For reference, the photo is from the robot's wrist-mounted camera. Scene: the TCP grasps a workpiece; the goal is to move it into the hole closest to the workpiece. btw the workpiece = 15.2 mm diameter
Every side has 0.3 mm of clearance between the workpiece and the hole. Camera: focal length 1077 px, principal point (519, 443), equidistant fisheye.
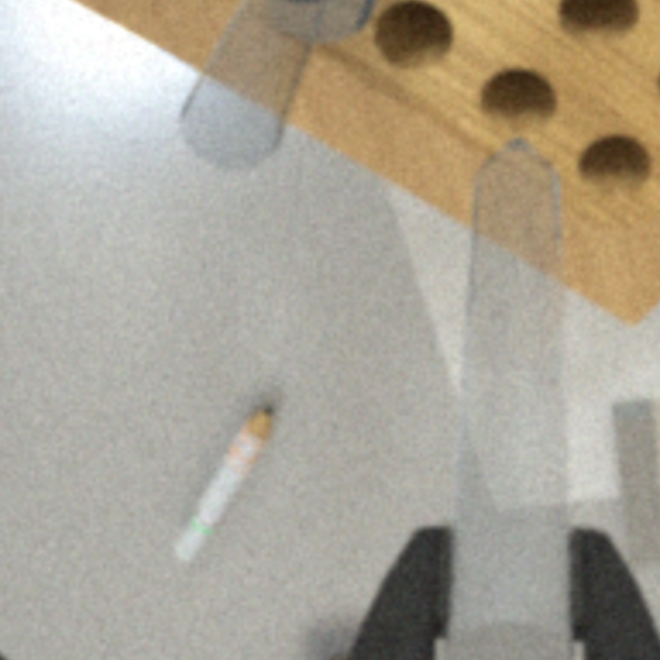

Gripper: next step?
It's lined up and straight, so slide it straight in.

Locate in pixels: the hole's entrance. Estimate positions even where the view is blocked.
(518, 101)

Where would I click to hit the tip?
(518, 145)

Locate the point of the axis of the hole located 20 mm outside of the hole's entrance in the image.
(517, 153)

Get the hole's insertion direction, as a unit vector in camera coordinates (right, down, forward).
[0.01, -0.74, 0.68]

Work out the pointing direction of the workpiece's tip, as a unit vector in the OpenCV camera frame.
[0.01, -0.74, 0.68]

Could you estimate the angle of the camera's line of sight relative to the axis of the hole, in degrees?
29.2

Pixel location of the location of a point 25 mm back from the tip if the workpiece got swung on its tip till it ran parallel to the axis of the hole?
(516, 221)

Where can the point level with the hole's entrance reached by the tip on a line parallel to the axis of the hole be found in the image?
(519, 101)
